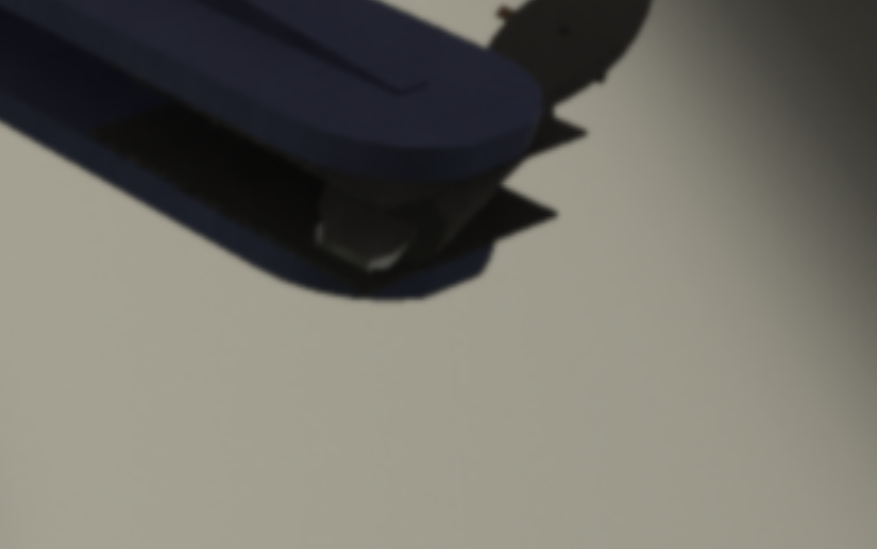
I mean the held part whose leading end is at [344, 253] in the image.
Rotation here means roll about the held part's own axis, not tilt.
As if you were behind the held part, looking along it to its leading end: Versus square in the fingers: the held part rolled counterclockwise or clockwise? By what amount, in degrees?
Counterclockwise, 10°
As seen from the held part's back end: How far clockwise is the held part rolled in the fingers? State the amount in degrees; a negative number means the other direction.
-10
